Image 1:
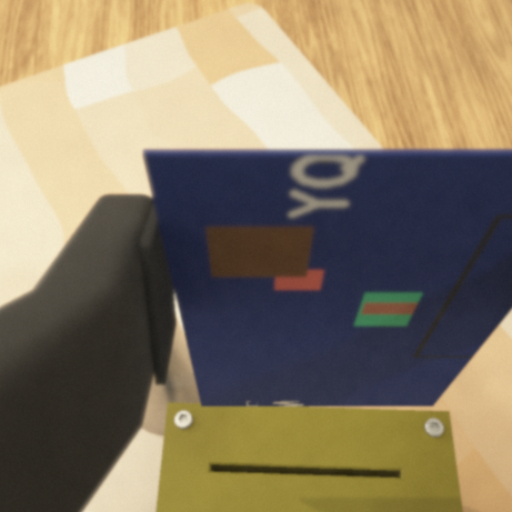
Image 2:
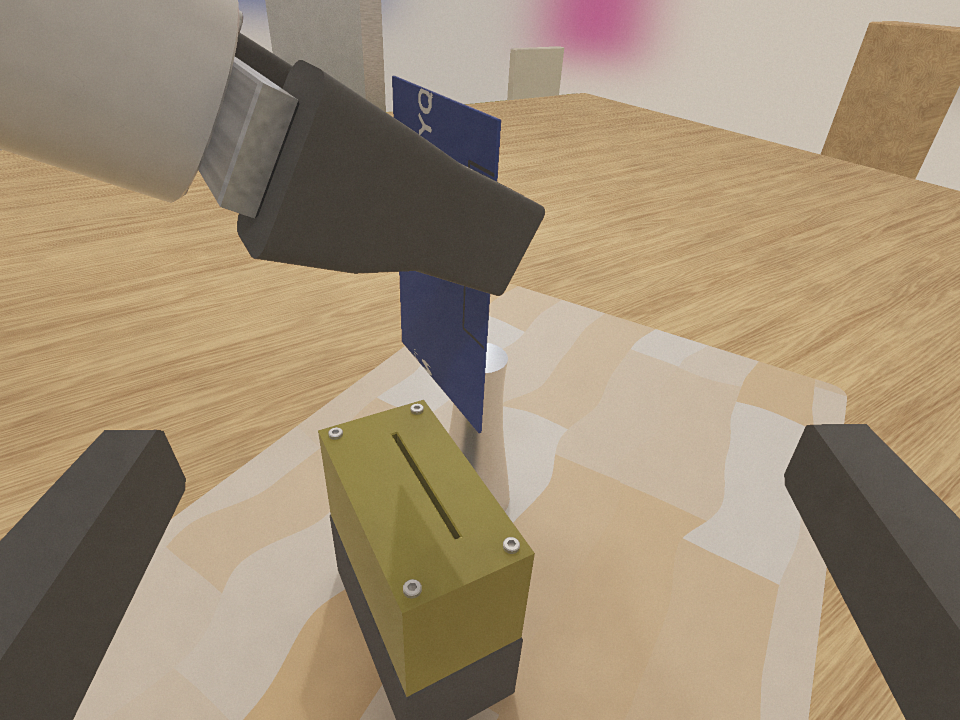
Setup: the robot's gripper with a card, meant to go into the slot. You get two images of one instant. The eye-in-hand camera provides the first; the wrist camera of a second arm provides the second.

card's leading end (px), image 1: (316, 405)
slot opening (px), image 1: (305, 470)
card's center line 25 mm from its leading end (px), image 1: (328, 364)
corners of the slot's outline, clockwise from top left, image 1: (211, 463), (399, 470), (400, 477), (211, 471)
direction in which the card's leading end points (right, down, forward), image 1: [0.00, 0.50, 0.87]
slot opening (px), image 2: (422, 480)
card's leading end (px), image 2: (437, 383)
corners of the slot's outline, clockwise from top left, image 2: (391, 434), (396, 433), (460, 535), (454, 538)
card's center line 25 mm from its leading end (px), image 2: (438, 316)
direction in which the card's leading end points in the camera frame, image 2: [-0.04, 0.82, 0.57]
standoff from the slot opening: 41.5 mm
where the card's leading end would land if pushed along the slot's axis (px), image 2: (437, 474)
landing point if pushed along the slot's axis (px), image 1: (303, 450)
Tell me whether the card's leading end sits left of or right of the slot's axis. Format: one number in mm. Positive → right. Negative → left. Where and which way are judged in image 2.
+5.1
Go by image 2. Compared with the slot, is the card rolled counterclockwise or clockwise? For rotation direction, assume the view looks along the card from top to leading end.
counterclockwise
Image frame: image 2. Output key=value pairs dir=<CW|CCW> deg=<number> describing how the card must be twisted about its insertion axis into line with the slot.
dir=CW deg=2
